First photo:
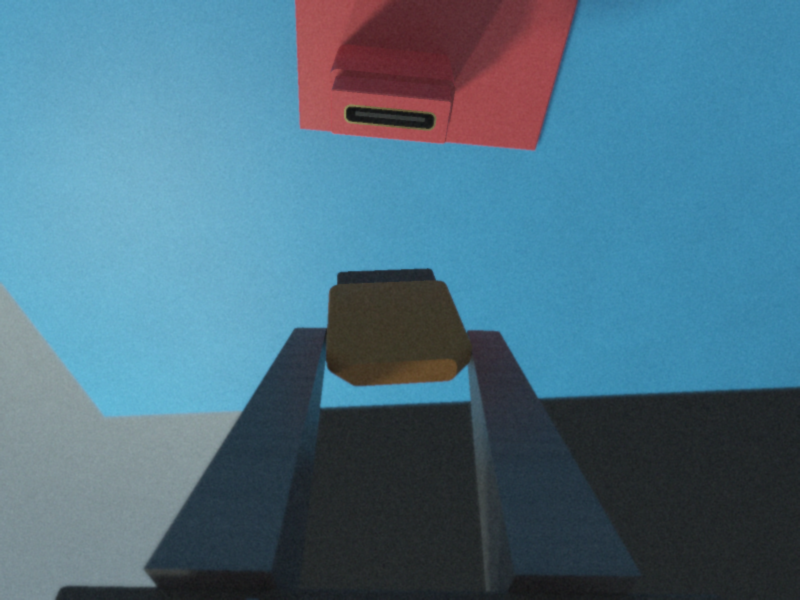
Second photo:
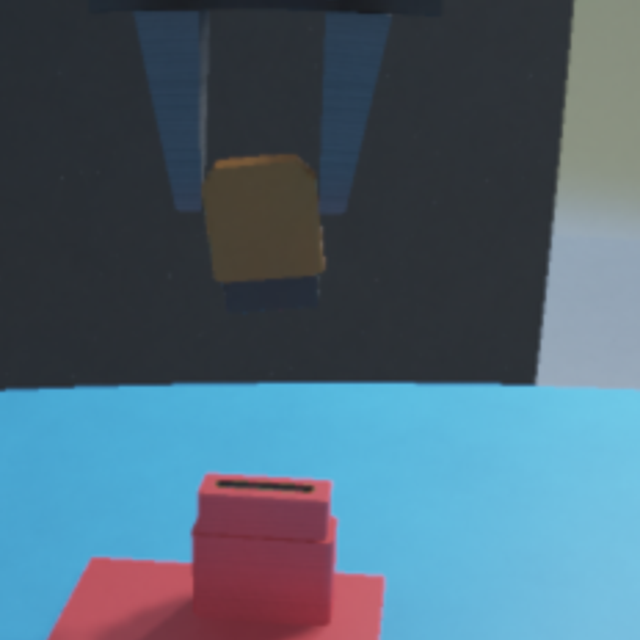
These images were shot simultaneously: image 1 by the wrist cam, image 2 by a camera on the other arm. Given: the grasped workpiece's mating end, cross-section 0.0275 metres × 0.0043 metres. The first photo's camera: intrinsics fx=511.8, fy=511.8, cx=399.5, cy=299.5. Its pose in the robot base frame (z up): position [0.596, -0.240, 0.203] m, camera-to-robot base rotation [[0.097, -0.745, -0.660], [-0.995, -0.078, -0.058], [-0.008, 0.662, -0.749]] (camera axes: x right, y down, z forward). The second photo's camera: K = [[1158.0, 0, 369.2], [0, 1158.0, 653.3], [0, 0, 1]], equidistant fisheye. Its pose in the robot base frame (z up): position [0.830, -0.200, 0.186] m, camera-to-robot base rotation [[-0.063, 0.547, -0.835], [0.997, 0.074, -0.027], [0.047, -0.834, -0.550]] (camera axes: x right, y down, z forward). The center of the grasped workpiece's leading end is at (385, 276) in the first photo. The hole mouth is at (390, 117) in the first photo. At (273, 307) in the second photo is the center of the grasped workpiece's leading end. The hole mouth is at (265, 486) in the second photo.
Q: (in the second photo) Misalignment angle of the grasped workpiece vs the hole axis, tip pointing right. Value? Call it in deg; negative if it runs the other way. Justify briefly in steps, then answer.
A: Tip at (273, 307)
30 mm back along its center line: (262, 215)
If it were straight, that would be at (275, 207)
The difference has a component of 12.7 px left
At about 3.57 px/mm, that's 12.7 / 3.57 = 3.6 mm
Its rear end leans asin(3.6 / 30) = 7° that way, so its tip points right
Answer: 7
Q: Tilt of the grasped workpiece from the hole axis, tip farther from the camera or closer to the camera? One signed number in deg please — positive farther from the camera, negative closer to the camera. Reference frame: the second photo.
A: 14
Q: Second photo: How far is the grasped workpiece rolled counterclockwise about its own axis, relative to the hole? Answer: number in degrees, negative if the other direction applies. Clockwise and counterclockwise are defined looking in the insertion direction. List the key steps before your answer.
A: Across its tip, its midline runs from (226, 310) to (320, 303)
Matched to the hole, that would run from (227, 308) to (320, 305)
So it's rolled about 4° counterclockwise
Answer: 4
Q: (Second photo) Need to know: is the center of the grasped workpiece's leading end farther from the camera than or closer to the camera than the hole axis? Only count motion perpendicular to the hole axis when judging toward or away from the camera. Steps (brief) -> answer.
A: The second photo: tip at (273, 307), hole at (265, 486)
The first photo: tip at (385, 276), hole at (390, 117)
Let g be the gap along the axis, d the offset away from the second photo's camera, and s the offset to the right in the second photo
s ≈ 1.9 mm
In the second photo it looks 52.8 mm out along the axis: 0.9 g + 0.43 d = 52.8
In the first photo it looks 42.8 mm out along the axis: 0.37 g + 0.92 d + 0.1 s = 42.8
Solving: g = 45.2 mm, d = 28.1 mm
Answer: farther
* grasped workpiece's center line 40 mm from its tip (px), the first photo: (399, 353)
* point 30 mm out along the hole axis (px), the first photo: (387, 161)
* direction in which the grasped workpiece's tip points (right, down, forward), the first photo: [-0.10, -0.46, 0.88]
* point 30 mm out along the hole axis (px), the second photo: (265, 388)
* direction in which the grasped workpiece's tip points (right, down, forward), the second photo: [0.06, 0.68, 0.73]
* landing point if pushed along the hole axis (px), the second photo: (271, 447)
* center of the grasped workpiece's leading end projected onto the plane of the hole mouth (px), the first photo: (389, 195)
